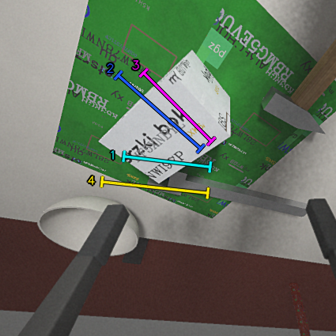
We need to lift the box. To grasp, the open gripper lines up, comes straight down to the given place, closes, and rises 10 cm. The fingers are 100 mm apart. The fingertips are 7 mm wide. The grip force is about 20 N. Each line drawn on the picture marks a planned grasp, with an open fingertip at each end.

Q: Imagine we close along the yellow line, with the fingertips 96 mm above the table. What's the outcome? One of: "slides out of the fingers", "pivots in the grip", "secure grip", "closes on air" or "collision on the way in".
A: closes on air
